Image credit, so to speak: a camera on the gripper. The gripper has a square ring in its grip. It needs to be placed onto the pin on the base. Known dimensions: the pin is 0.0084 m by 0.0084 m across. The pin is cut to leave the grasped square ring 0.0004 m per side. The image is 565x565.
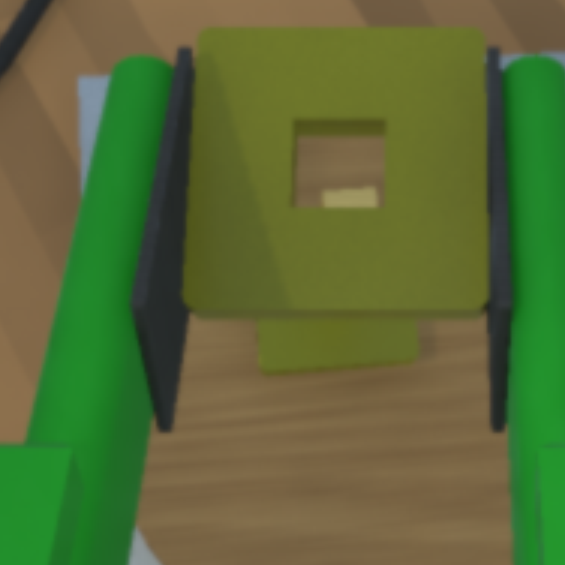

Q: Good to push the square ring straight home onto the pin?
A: Not yet. Swing the square ring's back end 7 degrees right and 3 degrees to the far side, pivoting on its lower end. Turn it 6 degrees counterclockwise, as seen from its back end. Move the square ring 2 mm right and 22 mm to the far side. Then guide it straight on.
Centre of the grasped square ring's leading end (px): (341, 179)
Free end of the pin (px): (351, 214)
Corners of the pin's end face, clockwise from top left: (322, 191), (375, 187), (380, 238), (327, 242)
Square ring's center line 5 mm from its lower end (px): (338, 163)
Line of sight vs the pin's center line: 18 degrees
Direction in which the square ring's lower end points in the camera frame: [0.00, 0.33, 0.94]
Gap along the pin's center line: 80 mm
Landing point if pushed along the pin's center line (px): (307, 347)
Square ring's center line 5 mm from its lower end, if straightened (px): (344, 163)
